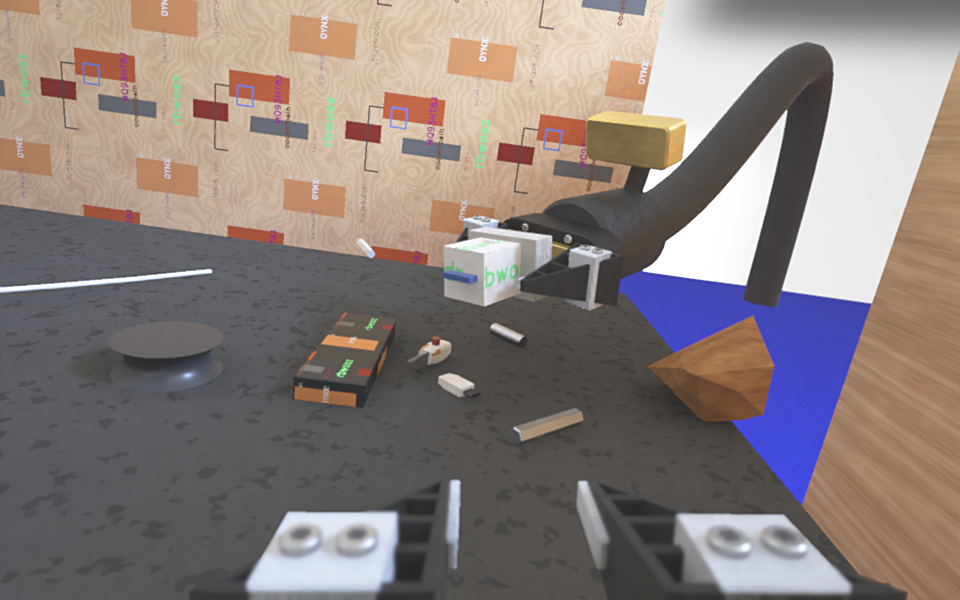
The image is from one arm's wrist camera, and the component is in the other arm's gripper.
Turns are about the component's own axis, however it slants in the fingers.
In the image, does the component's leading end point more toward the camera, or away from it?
Toward
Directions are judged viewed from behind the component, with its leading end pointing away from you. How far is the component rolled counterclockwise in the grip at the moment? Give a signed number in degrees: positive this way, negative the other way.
-6
